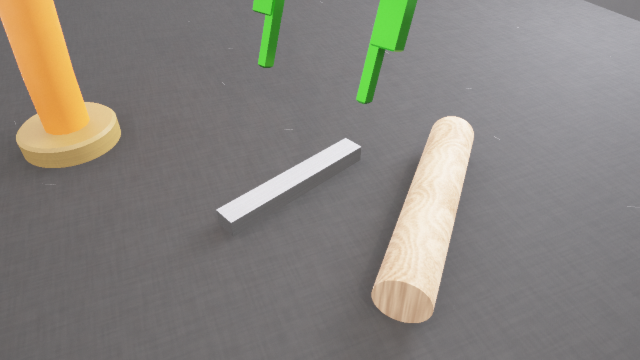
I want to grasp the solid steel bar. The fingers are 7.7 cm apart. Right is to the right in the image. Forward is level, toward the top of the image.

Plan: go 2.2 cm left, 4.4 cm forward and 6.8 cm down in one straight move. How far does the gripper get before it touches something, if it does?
All the way
